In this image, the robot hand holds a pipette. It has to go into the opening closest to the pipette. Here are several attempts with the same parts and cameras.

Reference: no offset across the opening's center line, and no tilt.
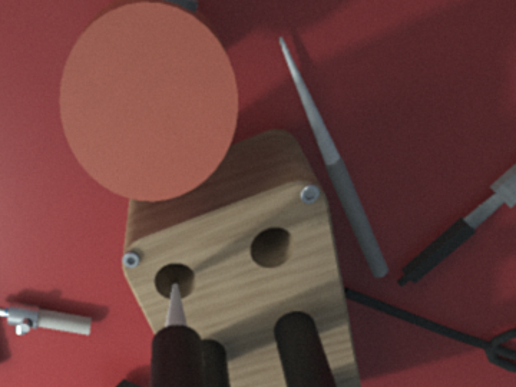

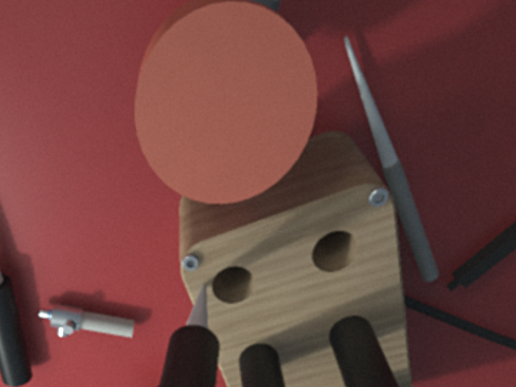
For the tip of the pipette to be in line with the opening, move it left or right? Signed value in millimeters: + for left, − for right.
-11
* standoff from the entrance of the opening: 0 mm

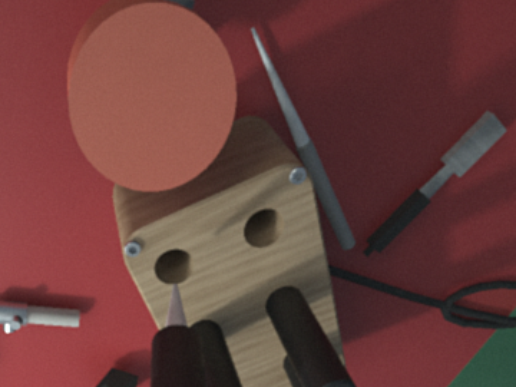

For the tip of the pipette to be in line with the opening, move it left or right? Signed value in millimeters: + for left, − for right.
-2
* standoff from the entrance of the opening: 15 mm

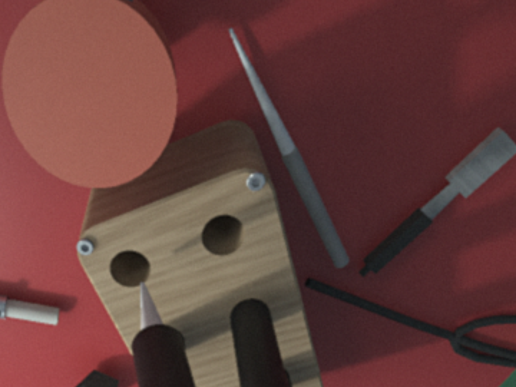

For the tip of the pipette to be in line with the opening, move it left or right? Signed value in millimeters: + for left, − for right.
5
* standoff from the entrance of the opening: 10 mm

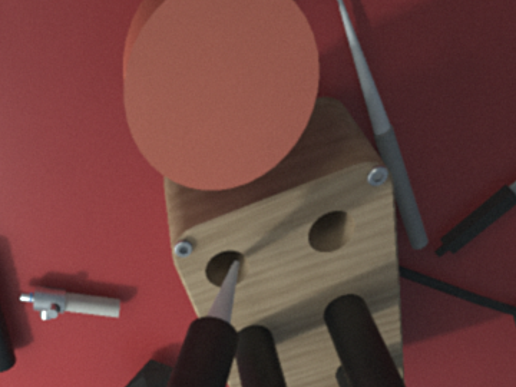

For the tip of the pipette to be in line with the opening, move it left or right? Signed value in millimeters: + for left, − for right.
4
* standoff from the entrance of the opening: 1 mm

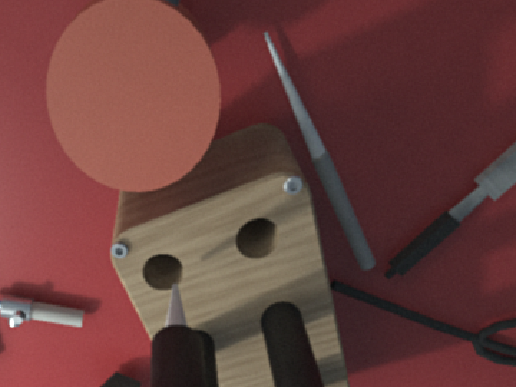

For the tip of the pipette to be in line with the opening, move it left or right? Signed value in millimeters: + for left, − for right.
5
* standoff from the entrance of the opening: 9 mm

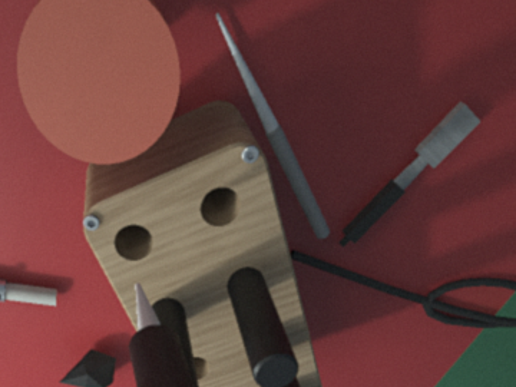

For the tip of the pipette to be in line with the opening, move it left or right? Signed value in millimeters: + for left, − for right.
0
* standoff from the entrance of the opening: 30 mm

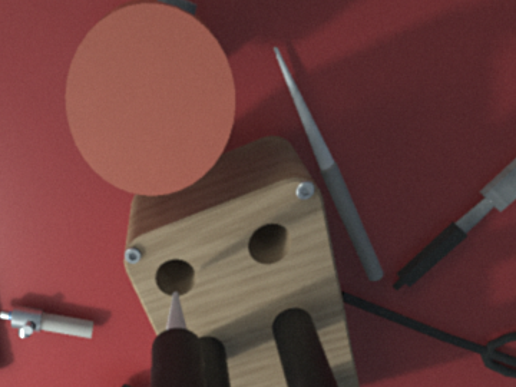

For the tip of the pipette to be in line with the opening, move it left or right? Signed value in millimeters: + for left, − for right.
0
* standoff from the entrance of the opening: 9 mm
